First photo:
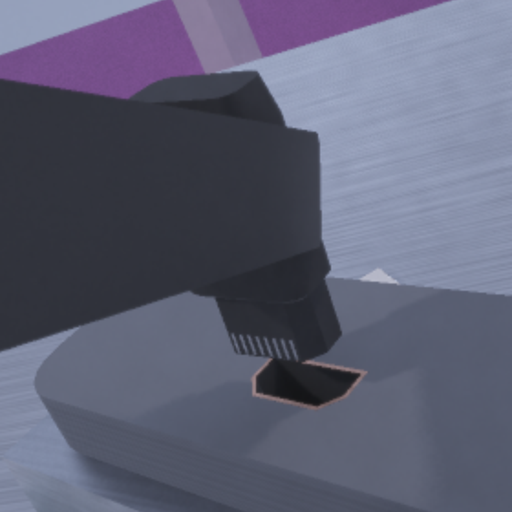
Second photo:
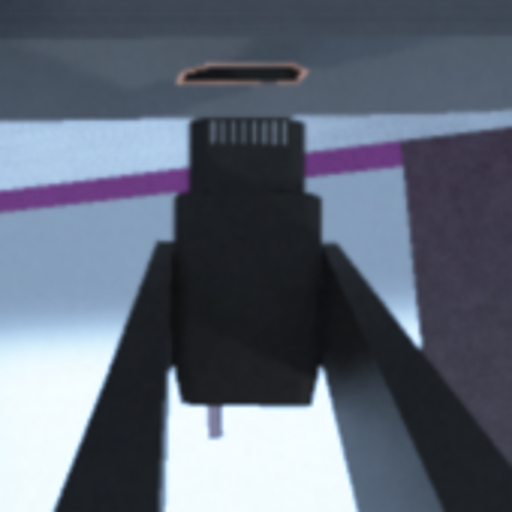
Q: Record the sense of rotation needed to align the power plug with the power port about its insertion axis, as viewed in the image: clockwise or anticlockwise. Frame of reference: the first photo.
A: clockwise
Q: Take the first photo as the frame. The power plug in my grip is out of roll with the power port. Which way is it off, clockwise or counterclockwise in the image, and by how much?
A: Counterclockwise, by 7°.
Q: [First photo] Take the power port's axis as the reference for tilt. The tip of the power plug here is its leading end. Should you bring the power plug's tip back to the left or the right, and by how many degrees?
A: The right, 5°
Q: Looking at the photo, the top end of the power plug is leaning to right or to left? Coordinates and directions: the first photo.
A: right
